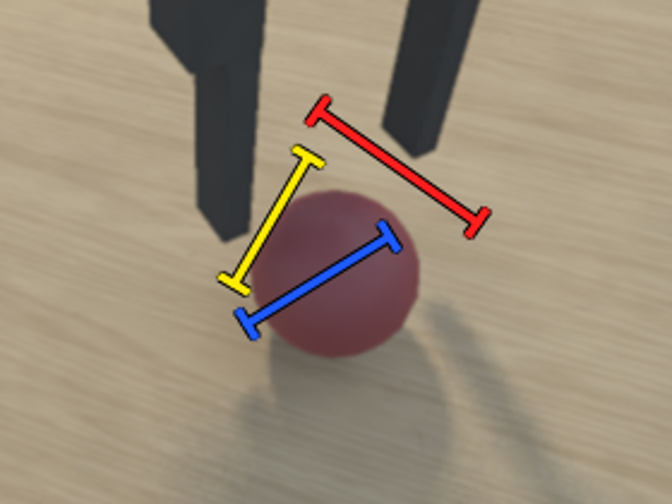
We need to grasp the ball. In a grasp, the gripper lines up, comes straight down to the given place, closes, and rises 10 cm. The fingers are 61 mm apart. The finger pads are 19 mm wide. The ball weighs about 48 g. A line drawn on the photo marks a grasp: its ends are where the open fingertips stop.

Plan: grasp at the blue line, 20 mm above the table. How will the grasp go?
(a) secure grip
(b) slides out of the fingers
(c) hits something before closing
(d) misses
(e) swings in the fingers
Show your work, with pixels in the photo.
Open fingertips: (247, 323) and (389, 236)
Way in: clear.
The fingers overlap it by 34 mm from their tips.
Width at the pads: 53 mm
Once gripped, the pads press on it head-on.
Weight: about 48 g
Center of mass: (333, 273), 4 mm horizontally from the middle of where it's gripped
The pads can hold that.
Answer: a
